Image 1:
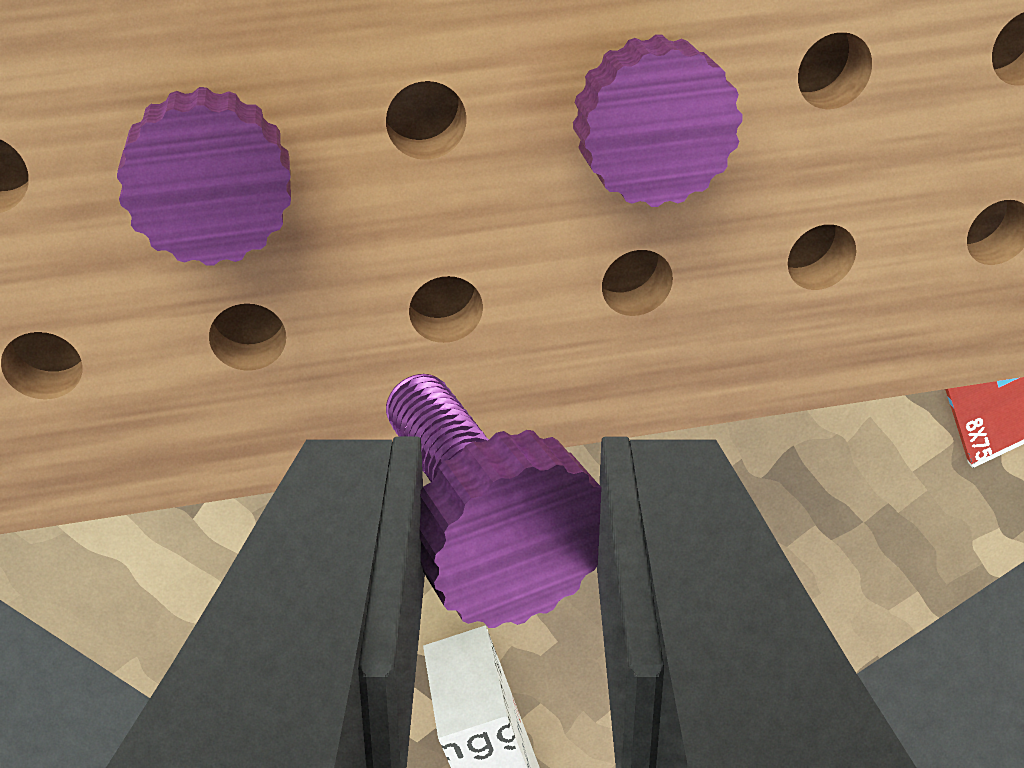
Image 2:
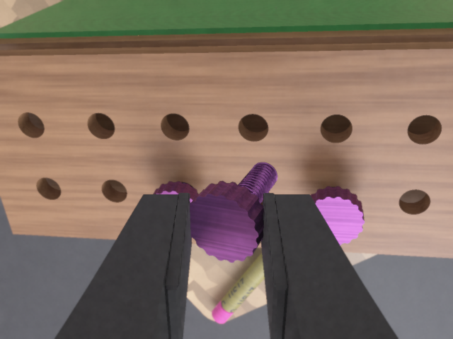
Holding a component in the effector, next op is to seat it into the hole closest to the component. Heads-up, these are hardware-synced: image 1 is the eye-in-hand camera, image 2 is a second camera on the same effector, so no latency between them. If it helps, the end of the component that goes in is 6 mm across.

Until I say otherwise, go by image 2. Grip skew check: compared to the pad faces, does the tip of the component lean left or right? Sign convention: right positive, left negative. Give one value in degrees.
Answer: +24.7
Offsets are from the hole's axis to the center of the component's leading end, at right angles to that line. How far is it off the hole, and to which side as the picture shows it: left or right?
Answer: 5.3 mm to the right
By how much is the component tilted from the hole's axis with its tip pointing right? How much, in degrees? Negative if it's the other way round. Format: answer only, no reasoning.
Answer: +14.6
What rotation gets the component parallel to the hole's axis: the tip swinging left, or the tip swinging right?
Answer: left
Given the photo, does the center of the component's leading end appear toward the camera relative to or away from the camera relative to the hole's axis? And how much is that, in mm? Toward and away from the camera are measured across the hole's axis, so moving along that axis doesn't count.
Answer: away, 0.4 mm
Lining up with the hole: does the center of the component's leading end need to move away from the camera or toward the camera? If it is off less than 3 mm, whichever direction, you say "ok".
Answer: ok
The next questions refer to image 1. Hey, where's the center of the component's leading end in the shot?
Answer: (416, 402)
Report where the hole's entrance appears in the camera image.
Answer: (446, 309)
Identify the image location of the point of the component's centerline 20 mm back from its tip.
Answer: (512, 531)
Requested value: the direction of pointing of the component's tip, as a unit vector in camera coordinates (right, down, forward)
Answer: [-0.42, -0.47, 0.78]
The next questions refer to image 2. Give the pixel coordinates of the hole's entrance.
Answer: (253, 128)
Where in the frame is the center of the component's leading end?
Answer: (265, 173)
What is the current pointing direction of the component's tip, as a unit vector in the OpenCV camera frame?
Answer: [0.42, -0.44, 0.80]
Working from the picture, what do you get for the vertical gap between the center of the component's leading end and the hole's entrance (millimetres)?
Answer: 19.7 mm
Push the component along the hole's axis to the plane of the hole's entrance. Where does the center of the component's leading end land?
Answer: (273, 134)
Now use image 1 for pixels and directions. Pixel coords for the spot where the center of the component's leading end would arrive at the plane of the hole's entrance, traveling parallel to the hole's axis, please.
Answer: (395, 301)
